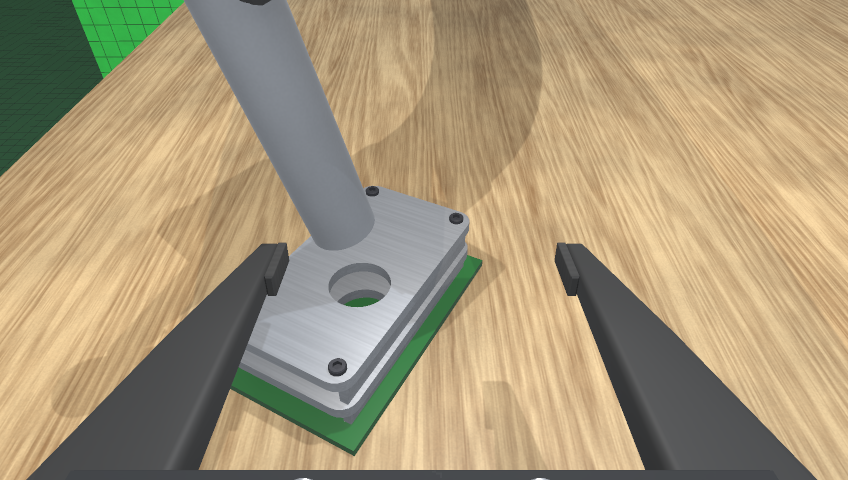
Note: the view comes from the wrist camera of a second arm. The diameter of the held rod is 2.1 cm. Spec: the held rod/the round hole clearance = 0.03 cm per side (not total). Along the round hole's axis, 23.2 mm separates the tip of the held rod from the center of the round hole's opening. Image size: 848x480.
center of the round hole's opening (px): (359, 284)
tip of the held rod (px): (343, 226)
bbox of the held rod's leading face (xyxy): [312, 204, 374, 250]
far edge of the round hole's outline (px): (357, 263)
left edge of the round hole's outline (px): (328, 288)
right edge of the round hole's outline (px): (390, 280)
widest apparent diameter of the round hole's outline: 63 px
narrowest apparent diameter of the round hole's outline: 44 px
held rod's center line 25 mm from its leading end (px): (315, 166)
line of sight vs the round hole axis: 45 deg
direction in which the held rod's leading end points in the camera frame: [0.23, 0.68, 0.70]
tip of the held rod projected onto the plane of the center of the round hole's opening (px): (350, 277)
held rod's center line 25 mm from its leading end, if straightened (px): (335, 159)

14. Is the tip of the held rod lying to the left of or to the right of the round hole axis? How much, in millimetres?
3.1 mm left

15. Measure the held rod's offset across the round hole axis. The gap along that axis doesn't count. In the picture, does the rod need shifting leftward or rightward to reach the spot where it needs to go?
It needs shifting rightward.

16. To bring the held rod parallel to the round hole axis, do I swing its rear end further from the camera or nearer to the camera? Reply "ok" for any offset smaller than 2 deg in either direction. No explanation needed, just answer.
further

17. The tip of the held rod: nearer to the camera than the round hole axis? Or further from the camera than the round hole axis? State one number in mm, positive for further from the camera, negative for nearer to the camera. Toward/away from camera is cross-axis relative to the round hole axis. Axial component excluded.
3.7

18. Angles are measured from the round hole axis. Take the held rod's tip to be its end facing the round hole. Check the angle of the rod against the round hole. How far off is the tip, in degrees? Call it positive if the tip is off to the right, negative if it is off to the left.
+14°

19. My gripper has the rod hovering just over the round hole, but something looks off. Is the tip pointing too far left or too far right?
Too far right.
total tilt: 14 deg
